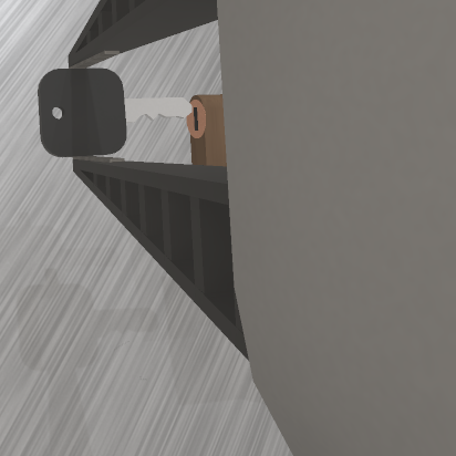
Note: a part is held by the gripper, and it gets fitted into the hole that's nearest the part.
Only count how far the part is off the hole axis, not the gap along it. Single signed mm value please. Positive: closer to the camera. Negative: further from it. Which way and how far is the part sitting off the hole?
6.8
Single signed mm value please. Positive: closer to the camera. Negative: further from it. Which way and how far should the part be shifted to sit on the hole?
-6.8
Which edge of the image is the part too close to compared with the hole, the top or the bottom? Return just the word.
top
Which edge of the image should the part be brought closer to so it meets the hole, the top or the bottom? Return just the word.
bottom
